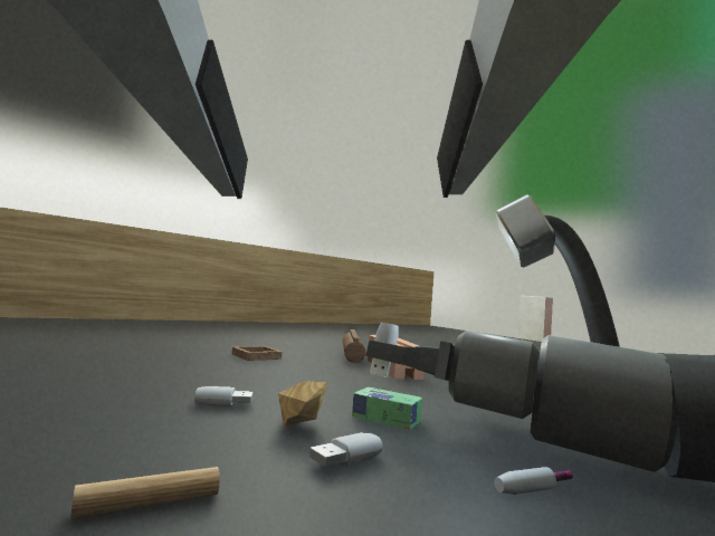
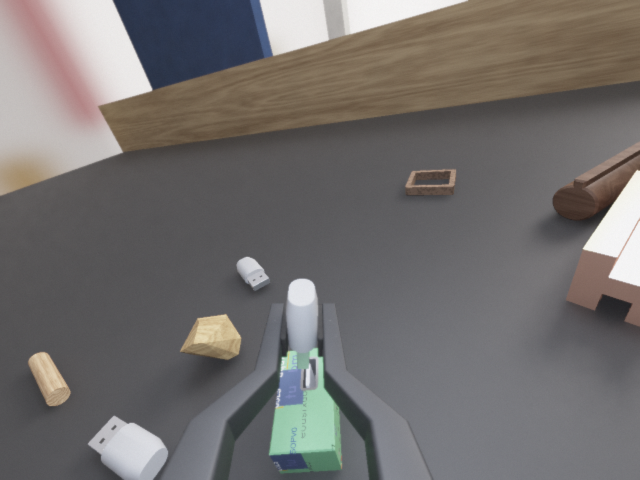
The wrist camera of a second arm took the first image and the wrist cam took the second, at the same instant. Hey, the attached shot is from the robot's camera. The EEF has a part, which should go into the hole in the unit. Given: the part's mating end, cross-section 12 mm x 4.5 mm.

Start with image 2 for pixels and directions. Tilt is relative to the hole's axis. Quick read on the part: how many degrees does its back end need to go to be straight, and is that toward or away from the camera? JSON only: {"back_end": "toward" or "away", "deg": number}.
{"back_end": "away", "deg": 7}
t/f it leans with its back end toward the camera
true
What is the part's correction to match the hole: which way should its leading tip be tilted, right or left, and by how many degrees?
Right, 10 degrees
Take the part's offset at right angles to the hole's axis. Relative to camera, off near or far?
Far
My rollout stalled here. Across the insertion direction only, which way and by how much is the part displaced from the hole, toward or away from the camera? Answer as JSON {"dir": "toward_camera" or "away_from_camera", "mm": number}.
{"dir": "away_from_camera", "mm": 1}
